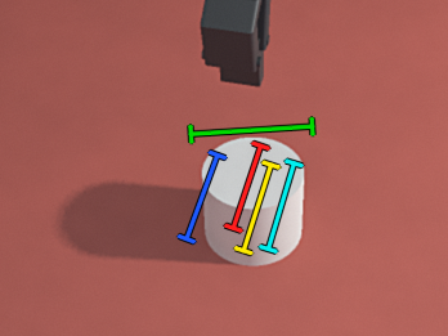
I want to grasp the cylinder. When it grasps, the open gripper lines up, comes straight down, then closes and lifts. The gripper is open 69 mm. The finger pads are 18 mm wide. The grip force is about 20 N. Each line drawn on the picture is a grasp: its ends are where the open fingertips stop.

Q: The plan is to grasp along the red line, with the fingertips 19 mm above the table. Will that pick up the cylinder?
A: No
